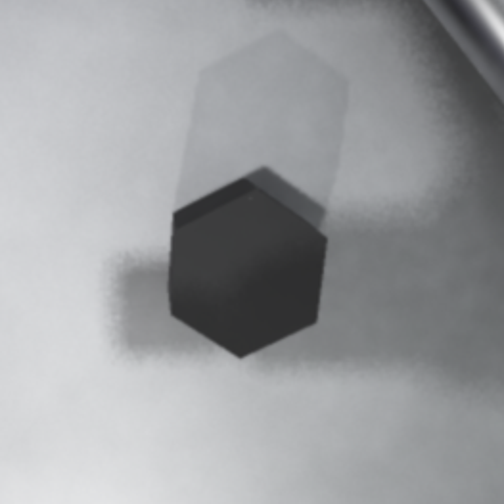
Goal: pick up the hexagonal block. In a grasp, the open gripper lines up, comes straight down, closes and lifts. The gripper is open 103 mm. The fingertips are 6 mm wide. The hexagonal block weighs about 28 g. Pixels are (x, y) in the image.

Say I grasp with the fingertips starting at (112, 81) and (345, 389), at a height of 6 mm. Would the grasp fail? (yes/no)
no
